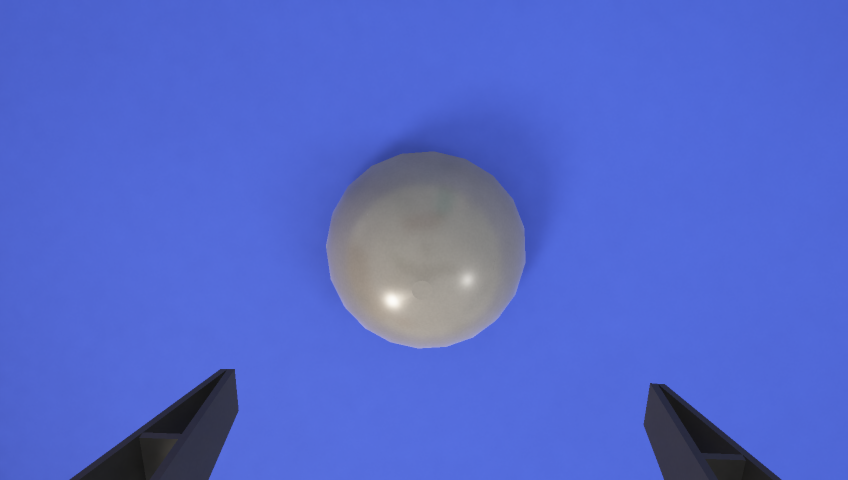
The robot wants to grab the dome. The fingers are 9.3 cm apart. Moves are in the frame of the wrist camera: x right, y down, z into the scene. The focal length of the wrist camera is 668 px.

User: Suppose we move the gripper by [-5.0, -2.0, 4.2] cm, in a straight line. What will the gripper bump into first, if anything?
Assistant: Nothing

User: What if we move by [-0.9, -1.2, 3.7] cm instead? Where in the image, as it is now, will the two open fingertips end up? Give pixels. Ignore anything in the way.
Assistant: [242, 319] and [572, 329]

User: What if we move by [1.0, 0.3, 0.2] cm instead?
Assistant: [283, 402] and [687, 416]

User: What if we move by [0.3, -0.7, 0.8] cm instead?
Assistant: [257, 353] and [648, 366]

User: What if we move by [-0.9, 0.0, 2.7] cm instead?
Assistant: [230, 367] and [576, 379]
